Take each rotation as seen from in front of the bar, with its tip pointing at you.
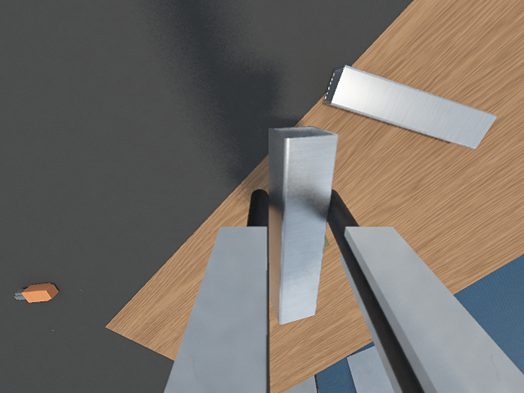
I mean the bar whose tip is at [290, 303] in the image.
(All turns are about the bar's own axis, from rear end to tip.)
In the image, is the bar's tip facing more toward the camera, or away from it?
Away
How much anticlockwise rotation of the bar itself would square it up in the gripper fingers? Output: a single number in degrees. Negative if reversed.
16.6
